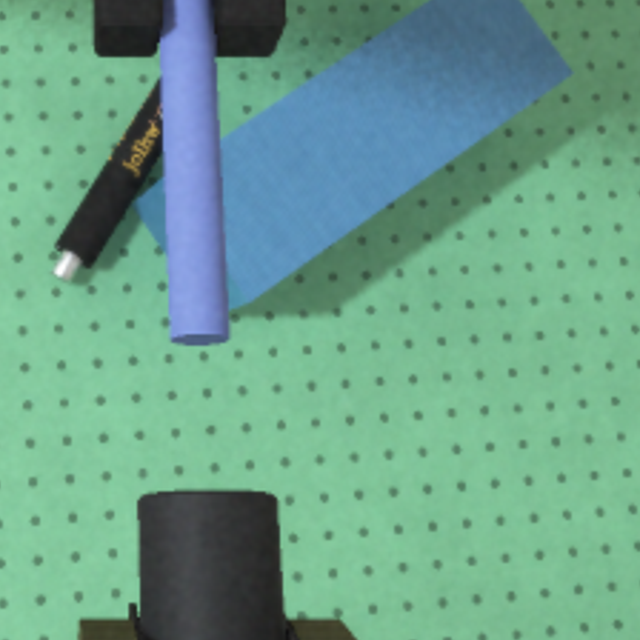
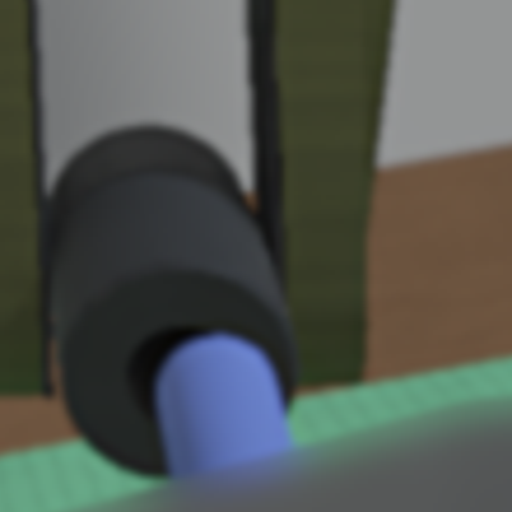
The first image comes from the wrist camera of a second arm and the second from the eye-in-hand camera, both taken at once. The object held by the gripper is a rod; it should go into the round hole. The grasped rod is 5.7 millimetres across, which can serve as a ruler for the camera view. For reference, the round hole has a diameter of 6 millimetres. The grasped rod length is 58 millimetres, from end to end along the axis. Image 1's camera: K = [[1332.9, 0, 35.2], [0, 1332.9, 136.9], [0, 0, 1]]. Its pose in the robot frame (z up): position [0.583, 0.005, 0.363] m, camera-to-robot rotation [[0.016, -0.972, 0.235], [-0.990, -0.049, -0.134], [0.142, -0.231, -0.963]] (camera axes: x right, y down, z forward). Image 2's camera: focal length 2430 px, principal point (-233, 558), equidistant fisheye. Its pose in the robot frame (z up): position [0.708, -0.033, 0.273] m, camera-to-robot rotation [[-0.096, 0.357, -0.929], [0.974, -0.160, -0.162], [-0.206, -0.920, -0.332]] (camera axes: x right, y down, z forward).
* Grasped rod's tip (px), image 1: (200, 339)
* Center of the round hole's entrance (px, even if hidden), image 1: (206, 495)
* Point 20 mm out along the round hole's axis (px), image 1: (198, 291)
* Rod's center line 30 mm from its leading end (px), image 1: (187, 52)
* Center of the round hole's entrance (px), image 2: (180, 376)
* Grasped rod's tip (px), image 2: (216, 392)
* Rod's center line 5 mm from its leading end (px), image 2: (226, 435)
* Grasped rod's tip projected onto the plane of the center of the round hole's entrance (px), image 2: (191, 289)
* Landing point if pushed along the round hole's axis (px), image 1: (206, 490)
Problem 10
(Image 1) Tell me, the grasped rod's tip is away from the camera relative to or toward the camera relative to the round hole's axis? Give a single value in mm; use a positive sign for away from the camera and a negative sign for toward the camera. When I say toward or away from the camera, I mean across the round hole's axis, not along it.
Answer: -5.1
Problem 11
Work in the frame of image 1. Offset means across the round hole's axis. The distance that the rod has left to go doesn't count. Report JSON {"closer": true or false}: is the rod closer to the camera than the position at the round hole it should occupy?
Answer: {"closer": true}
